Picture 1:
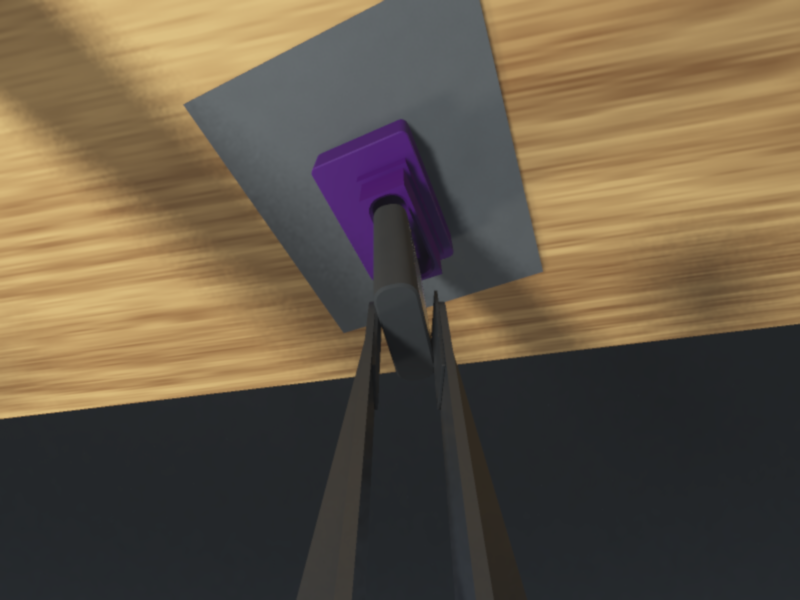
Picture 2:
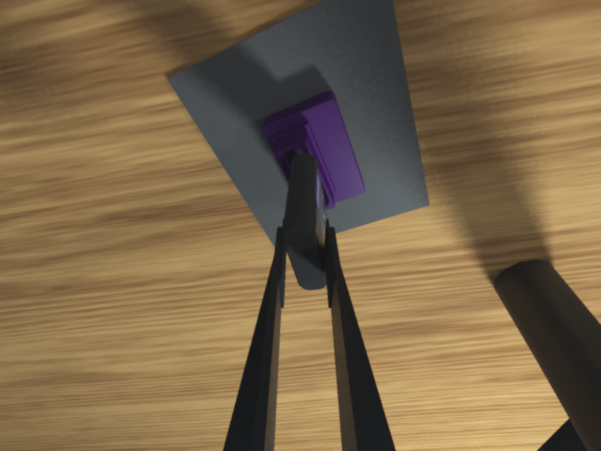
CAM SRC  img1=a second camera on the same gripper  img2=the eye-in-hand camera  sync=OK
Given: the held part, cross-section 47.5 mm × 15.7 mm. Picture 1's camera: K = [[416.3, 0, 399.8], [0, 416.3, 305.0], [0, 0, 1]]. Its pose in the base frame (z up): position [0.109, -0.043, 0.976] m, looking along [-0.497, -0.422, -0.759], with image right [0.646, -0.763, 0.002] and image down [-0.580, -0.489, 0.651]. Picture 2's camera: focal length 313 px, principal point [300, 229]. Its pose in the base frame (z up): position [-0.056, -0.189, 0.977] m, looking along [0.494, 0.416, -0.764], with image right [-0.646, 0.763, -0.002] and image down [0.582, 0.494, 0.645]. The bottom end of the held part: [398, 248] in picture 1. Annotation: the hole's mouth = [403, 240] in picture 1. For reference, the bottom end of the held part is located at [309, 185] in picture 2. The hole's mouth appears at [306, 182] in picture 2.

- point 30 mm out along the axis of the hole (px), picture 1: [403, 276]
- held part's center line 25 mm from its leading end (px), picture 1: [401, 276]
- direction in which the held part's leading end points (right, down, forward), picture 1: [-0.05, -0.60, 0.80]
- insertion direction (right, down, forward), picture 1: [0.00, -0.65, 0.76]
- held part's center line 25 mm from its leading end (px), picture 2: [308, 210]
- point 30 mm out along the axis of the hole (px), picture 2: [306, 208]
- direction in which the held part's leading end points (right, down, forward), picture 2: [0.05, -0.69, 0.72]
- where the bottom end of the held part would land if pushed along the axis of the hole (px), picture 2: [309, 180]
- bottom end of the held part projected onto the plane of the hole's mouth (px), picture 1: [398, 242]
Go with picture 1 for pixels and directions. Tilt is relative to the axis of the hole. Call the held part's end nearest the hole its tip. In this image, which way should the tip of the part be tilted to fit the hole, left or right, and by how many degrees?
Right, 3 degrees
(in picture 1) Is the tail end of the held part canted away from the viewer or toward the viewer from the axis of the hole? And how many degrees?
3° toward
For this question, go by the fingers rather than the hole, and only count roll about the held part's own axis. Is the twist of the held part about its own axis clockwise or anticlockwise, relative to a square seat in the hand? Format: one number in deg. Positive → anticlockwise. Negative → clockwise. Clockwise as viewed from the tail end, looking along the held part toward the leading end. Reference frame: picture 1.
12
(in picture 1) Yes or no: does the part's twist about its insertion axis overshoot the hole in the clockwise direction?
Yes
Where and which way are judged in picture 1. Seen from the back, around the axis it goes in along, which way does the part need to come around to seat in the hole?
Counterclockwise
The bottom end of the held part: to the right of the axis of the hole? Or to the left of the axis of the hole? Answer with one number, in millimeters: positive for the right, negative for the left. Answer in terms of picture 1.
-2.4
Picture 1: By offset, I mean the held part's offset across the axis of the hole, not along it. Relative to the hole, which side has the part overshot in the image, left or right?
Left
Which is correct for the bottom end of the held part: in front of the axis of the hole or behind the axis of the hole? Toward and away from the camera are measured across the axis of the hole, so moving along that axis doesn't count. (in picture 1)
behind
